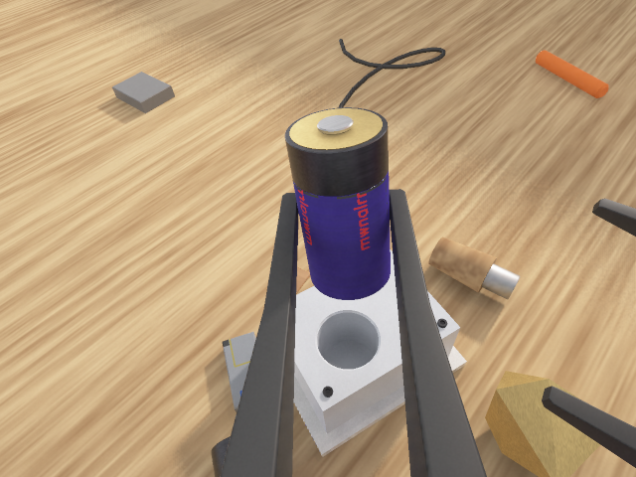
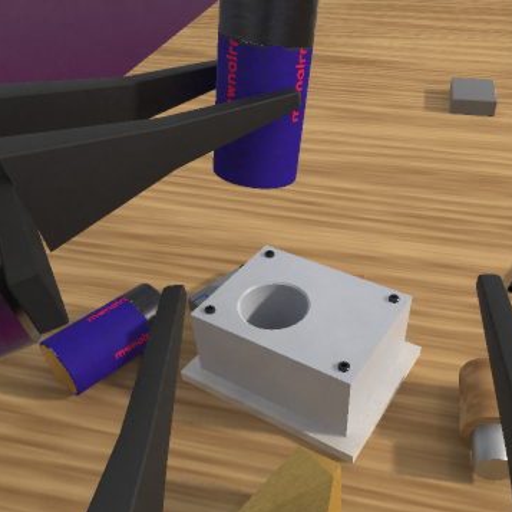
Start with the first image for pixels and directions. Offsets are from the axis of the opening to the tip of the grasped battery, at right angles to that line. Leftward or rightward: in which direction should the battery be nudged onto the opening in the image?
Leftward
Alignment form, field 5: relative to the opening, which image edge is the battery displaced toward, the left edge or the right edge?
Right edge
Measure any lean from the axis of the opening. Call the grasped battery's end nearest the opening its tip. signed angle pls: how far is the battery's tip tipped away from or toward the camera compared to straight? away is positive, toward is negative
-11°
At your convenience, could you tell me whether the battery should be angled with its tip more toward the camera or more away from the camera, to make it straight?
Away
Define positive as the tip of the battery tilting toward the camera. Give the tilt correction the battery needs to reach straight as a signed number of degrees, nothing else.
-11
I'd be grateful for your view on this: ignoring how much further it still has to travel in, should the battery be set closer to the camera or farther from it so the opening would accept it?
farther
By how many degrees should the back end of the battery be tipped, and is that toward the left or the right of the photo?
4°, toward the right.
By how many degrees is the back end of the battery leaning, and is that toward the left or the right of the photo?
4°, toward the left.
